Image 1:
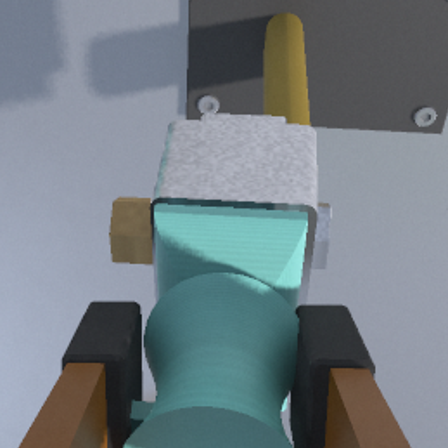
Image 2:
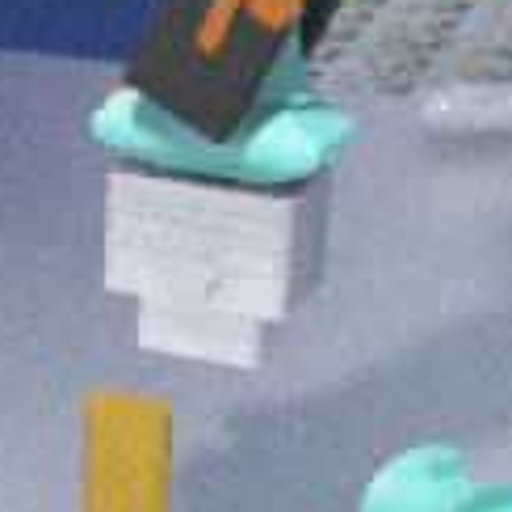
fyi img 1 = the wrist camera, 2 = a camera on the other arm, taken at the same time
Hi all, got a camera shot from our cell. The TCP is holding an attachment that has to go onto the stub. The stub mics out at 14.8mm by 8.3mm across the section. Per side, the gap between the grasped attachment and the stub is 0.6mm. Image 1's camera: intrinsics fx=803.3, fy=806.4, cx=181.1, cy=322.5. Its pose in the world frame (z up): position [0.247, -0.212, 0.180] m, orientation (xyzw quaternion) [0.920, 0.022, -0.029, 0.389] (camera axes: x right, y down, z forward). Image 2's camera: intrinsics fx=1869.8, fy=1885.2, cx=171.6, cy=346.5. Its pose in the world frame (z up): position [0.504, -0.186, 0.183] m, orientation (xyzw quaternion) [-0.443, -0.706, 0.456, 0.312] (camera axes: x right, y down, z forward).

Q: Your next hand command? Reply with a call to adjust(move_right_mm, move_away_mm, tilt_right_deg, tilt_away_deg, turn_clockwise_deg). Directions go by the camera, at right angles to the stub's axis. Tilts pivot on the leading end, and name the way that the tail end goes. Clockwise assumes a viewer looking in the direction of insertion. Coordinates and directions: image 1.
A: adjust(8.0, 10.7, 2, 0, 2)
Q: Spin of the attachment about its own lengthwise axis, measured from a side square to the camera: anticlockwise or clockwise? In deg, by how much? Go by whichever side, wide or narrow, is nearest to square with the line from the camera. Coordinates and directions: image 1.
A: 2.8° anticlockwise
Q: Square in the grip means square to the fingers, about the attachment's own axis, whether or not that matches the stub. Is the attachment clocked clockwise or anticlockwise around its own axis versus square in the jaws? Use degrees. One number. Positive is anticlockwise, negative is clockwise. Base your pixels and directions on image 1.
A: 0.0
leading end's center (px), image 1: [242, 167]
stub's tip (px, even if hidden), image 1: [288, 187]
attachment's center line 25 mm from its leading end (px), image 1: [232, 266]
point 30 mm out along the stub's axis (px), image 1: [292, 302]
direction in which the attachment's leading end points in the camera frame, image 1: [0.11, -0.71, 0.69]
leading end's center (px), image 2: [210, 346]
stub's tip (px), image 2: [128, 403]
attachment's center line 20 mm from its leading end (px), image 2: [218, 224]
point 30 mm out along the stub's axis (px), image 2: [133, 223]
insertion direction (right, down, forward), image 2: [-0.04, 0.92, 0.39]
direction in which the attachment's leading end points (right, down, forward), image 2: [-0.05, 0.93, 0.36]
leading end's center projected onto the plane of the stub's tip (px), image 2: [208, 395]
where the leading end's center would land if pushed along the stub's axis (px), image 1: [243, 138]
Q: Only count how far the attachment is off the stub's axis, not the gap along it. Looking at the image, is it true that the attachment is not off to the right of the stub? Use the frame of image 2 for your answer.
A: No
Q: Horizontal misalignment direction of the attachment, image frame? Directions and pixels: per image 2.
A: right
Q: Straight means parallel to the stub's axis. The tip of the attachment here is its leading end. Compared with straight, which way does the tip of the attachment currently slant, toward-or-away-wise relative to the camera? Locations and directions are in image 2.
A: Toward the camera
